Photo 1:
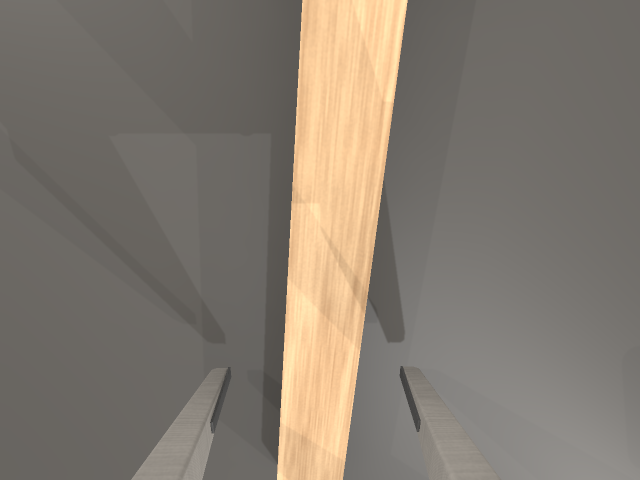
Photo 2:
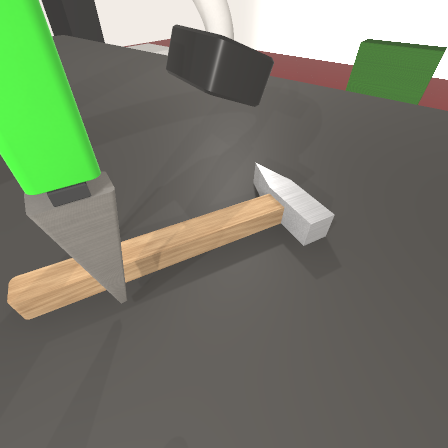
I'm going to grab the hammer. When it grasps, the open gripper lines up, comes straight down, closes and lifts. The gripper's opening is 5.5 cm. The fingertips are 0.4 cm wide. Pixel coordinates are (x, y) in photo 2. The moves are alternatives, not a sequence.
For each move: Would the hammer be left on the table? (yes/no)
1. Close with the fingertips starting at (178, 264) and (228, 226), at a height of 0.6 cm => yes
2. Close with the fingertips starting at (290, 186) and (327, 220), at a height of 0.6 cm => yes
